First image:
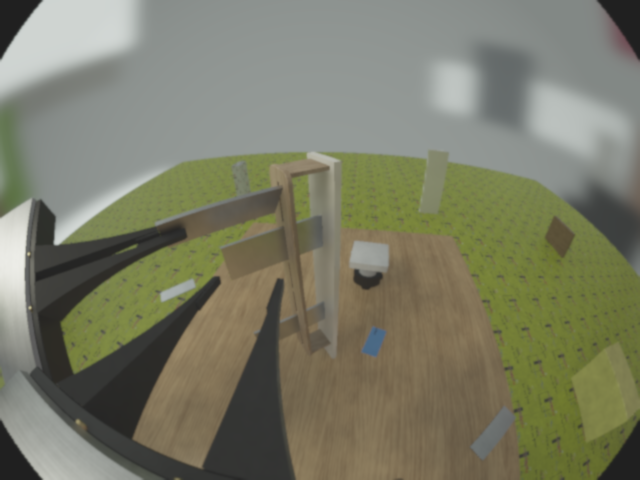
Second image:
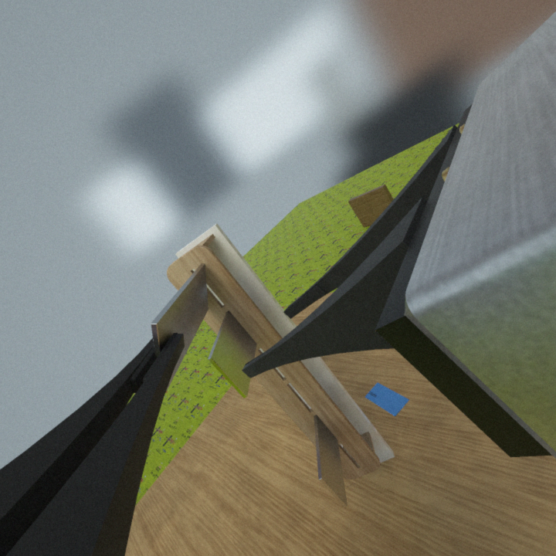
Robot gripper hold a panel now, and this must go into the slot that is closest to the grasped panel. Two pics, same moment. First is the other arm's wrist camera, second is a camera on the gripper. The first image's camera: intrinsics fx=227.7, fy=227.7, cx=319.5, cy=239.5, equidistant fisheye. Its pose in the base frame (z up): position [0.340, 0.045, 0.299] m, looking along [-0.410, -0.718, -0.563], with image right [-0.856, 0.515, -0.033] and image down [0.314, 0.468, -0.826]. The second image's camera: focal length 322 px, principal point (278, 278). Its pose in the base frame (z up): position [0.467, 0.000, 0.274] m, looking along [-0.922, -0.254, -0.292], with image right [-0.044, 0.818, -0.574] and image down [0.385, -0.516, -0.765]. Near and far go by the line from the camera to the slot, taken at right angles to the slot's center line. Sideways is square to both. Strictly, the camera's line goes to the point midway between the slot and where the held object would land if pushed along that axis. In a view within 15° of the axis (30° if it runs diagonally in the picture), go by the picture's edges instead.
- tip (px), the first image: (278, 199)
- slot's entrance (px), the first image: (280, 202)
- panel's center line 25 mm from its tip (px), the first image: (242, 210)
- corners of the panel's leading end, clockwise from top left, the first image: (282, 184), (283, 187), (275, 212), (274, 210)
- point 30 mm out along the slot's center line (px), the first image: (237, 215)
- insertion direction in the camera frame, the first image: [0.86, -0.31, 0.41]
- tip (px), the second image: (205, 286)
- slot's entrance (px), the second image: (208, 288)
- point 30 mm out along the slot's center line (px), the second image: (193, 313)
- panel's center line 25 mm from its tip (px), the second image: (194, 303)
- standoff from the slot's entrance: 1.2 mm
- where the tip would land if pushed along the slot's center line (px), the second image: (205, 286)
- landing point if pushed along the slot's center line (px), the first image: (280, 199)
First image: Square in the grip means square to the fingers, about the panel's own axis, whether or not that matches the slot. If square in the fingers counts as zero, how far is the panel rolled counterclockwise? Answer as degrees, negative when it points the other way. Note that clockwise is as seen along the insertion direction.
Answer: 0.0
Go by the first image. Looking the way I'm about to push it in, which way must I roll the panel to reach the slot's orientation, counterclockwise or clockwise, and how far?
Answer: Counterclockwise, 35.0°.
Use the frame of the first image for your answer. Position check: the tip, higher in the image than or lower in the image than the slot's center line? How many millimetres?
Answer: 2.1 mm higher
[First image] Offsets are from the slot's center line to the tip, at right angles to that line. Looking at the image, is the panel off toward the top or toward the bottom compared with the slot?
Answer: It's off toward the top of the image.
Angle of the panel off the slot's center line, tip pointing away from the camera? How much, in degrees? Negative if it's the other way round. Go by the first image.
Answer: 4.9
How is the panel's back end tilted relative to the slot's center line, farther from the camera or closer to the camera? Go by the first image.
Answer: closer
